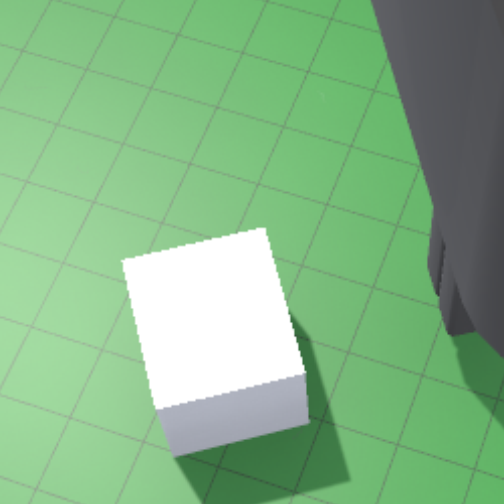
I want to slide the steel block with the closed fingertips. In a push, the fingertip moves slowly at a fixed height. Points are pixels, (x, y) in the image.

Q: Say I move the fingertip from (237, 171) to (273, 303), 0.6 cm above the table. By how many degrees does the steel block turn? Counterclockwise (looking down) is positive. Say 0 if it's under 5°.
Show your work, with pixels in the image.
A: In the image, it goes mostly down.
The center of mass is at (218, 344). Projected to the push's height, it's at (220, 357).
The push's line passes right of the center of mass.
Pushing down, right of the center of mass, turns it clockwise.
Answer: -25
